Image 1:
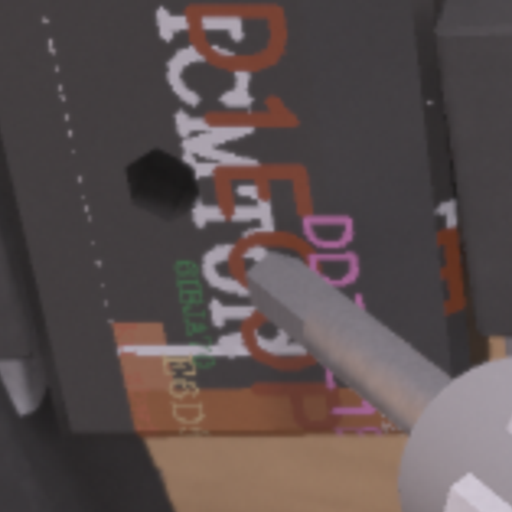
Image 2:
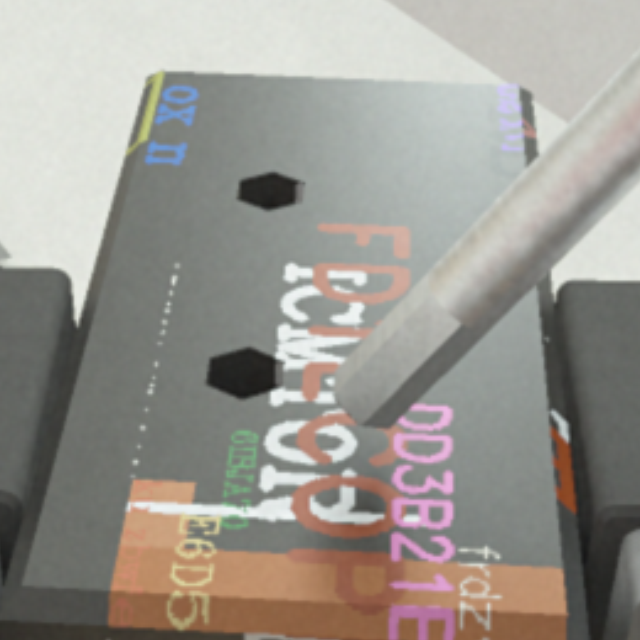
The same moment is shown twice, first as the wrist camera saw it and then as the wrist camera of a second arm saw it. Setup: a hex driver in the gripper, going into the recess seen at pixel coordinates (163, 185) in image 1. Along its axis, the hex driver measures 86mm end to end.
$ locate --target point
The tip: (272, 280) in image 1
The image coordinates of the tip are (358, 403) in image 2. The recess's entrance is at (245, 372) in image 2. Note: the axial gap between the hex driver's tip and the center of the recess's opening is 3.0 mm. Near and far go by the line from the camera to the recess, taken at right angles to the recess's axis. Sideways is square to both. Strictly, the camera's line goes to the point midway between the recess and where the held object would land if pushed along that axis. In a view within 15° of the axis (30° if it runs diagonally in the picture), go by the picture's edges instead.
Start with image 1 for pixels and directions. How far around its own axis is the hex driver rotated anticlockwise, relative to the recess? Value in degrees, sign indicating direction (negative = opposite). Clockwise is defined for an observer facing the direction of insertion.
0
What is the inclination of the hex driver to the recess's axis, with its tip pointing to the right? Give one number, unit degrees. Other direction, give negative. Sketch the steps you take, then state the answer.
Tip at (272, 280)
30 mm back along its center line: (473, 442)
If it were straight, that would be at (200, 483)
The difference has a component of 235.6 px to the right
At about 15.75 px/mm, that's 235.6 / 15.75 = 15.0 mm
Its rear end leans asin(15.0 / 30) = 30° that way, so its tip points to the left
So: -30
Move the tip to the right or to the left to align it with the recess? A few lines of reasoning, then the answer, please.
Tip at (272, 280), recess at (163, 185)
Gap along the axis ≈ 3.0 mm
Pushed straight in, it lands at (278, 263)
Its miss has a component of 136.8 px to the right
Scale that way ≈ 14.13 px/mm
Offset = 136.8 / 14.13 = 9.7 mm
So: Left
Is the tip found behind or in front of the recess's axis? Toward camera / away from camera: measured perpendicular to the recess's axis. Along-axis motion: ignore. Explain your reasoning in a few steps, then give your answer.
Image 1: tip at (272, 280), recess at (163, 185)
Image 2: tip at (358, 403), recess at (245, 372)
Let g be the gap along the axis, d the offset away from image 1's camera, and s the offset to the right in image 1
s ≈ 9.7 mm
In image 1 it looks 2.3 mm out along the axis: 0.44 g + 0.89 d - 0.06 s = 2.3
In image 2 it looks -1.9 mm out along the axis: 0.79 g - 0.51 d - 0.35 s = -1.9
Solving: g = 3.0 mm, d = 1.7 mm
So: Behind
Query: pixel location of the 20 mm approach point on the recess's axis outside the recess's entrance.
(105, 305)
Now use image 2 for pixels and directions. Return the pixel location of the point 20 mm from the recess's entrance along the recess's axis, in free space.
(242, 99)
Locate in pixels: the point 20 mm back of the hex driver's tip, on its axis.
(577, 180)
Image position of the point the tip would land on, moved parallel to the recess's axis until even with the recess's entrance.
(357, 439)
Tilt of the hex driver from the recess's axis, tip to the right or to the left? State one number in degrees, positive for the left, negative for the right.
34
